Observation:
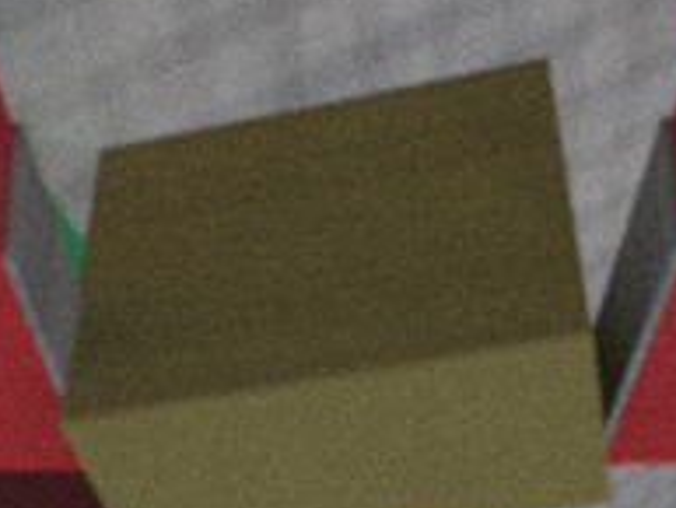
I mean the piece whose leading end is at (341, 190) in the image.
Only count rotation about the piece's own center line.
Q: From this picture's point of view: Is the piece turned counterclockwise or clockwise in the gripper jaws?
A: counterclockwise
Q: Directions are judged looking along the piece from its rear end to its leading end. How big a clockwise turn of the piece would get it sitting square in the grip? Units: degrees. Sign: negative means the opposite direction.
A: +12
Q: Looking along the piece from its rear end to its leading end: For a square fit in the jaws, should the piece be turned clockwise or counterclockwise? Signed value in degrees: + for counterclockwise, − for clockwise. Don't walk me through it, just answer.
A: -12
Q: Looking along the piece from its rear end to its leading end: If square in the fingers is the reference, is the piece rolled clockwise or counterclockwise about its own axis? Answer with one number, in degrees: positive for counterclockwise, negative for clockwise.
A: +12
